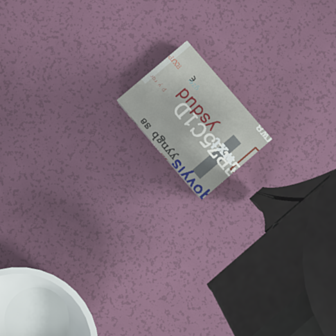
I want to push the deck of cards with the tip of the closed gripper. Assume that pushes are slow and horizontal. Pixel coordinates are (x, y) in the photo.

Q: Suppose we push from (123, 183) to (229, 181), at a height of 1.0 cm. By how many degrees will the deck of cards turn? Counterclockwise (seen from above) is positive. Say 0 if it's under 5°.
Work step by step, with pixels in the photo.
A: In the photo, it goes mostly right.
The center of mass is at (192, 120).
The push's line passes below the center of mass.
Pushing right, below the center of mass, turns it counterclockwise.
Answer: 28
